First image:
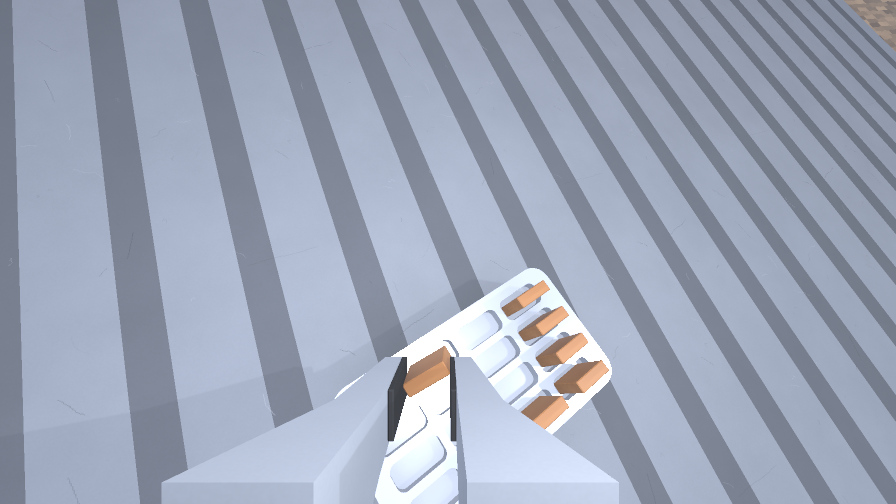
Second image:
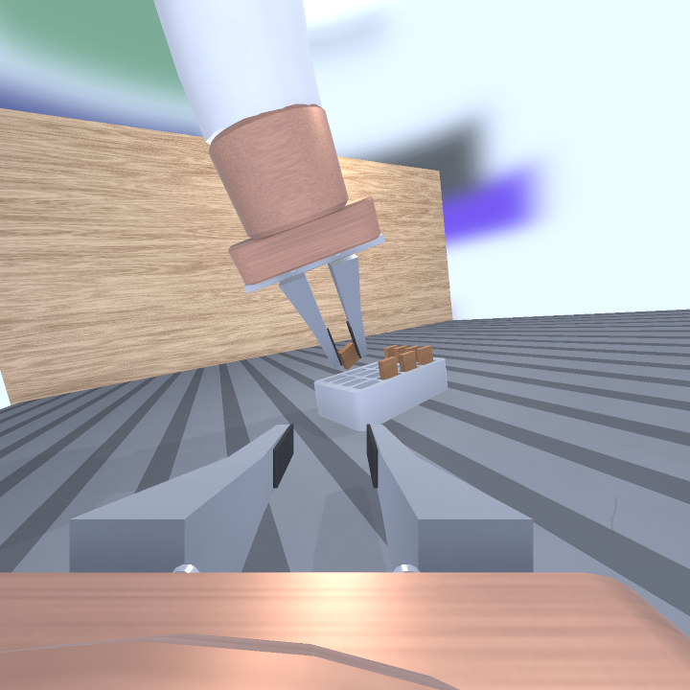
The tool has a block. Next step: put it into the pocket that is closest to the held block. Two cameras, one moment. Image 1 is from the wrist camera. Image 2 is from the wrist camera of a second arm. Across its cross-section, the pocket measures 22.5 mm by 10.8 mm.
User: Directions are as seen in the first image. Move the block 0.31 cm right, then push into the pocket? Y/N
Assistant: No. Tilt the block's back end 13 degrees right and 24 degrees up in the image, pivoting on its leading end. Then make that move, and guide it straight in.
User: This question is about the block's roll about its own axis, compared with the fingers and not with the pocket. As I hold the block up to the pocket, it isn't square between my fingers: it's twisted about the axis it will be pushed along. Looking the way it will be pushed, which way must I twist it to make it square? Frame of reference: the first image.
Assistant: Clockwise
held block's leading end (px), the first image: (430, 361)
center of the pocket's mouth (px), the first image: (434, 361)
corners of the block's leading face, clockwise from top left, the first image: (409, 365), (445, 344), (451, 356), (416, 377)
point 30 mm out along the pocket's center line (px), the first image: (449, 353)
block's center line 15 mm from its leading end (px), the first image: (427, 374)
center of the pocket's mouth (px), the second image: (356, 371)
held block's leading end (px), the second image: (352, 364)
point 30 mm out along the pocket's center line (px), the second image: (352, 340)
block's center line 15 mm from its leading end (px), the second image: (347, 351)
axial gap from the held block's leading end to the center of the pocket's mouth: 0.80 cm
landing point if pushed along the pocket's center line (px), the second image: (353, 372)
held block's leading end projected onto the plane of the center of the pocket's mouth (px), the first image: (427, 362)
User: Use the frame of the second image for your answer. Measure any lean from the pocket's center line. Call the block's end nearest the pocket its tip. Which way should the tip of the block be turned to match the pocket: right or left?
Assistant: Left
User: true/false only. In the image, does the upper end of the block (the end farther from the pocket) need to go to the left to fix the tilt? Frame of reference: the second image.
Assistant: false
